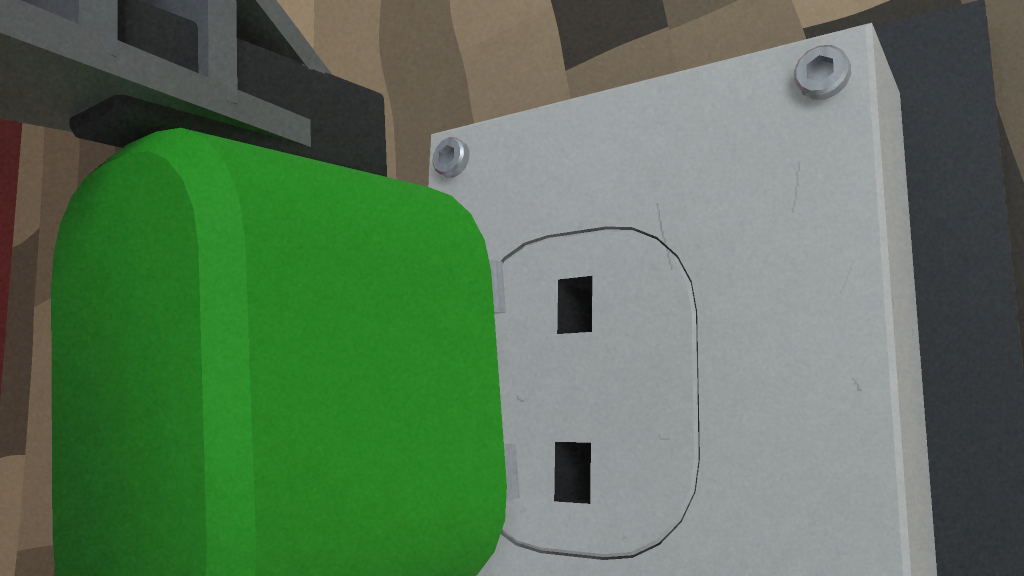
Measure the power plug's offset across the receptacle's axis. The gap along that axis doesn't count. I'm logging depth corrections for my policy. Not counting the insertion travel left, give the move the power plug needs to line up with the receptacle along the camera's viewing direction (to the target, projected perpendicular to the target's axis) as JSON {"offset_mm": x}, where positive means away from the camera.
{"offset_mm": -3.5}
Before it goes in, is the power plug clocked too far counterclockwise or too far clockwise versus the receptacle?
counterclockwise
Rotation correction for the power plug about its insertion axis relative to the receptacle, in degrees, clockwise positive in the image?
+2
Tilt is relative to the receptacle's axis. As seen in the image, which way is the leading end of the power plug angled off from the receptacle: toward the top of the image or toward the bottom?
top
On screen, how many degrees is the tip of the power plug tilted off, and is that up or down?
8°, up
